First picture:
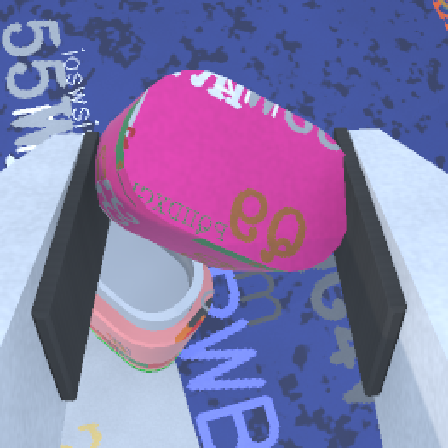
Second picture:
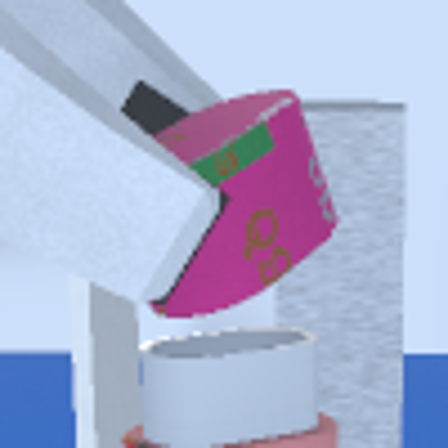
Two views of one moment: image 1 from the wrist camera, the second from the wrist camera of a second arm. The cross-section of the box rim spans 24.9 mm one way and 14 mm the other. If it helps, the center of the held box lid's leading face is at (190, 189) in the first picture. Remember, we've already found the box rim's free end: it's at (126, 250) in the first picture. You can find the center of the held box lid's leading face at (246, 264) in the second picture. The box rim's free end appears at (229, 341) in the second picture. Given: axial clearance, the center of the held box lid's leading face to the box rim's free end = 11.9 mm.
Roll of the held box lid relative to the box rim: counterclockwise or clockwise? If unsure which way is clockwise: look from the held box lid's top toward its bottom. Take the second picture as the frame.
Counterclockwise
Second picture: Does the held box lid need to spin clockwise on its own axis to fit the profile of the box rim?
Yes
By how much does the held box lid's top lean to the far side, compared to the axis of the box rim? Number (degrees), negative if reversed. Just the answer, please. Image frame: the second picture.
-11
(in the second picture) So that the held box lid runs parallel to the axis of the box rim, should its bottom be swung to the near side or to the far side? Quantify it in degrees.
Near side, 11 degrees
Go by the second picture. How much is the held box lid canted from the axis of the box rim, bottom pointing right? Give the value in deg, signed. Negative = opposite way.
18
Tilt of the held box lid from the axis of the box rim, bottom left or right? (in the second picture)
Right
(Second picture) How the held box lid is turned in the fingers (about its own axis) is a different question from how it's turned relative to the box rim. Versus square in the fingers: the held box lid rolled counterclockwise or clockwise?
Clockwise
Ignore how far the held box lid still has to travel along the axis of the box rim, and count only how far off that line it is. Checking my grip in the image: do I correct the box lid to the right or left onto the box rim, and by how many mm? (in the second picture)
Left, 2.3 mm
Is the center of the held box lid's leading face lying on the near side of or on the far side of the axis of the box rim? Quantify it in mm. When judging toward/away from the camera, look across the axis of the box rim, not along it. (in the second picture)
Near side, 10.2 mm
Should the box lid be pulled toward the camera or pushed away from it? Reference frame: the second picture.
pushed
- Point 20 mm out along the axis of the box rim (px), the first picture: (123, 210)
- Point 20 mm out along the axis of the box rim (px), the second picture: (227, 193)
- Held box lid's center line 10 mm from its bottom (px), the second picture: (221, 192)
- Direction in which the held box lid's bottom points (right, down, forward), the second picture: [0.31, 0.80, 0.52]
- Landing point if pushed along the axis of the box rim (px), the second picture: (248, 357)
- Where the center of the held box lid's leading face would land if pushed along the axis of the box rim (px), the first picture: (185, 215)
